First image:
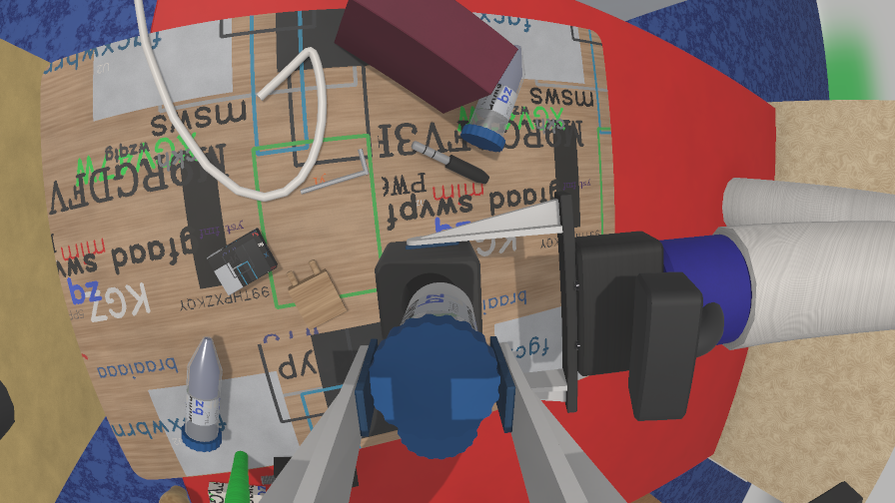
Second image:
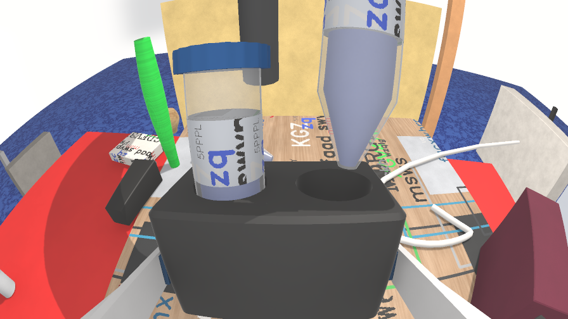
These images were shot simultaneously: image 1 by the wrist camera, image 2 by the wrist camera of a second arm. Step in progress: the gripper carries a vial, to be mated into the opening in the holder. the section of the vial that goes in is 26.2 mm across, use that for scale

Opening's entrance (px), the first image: (430, 301)
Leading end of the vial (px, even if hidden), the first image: (441, 300)
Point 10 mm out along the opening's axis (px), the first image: (430, 309)
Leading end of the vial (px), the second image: (347, 166)
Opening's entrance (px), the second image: (334, 182)
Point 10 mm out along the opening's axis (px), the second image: (335, 156)
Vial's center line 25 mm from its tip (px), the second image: (357, 92)
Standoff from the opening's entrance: 8 mm
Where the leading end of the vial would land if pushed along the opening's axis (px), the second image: (345, 188)
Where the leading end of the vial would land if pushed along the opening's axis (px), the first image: (441, 294)
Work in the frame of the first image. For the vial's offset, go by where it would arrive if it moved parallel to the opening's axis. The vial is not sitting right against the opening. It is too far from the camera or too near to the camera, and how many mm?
Too near to the camera, by 3 mm.
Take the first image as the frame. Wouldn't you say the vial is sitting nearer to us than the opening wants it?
Yes
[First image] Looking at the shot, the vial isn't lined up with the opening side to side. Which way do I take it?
Left
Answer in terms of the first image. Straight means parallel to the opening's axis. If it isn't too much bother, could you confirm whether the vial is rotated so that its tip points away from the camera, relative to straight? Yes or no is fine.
Yes
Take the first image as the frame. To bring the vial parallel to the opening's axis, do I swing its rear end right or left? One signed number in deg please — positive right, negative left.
2.6
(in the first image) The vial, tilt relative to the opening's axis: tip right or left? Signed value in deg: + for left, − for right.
-2.6
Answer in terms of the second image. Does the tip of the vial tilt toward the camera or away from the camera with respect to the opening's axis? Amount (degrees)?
3.6° toward
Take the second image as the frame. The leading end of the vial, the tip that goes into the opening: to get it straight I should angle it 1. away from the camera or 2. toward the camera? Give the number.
1
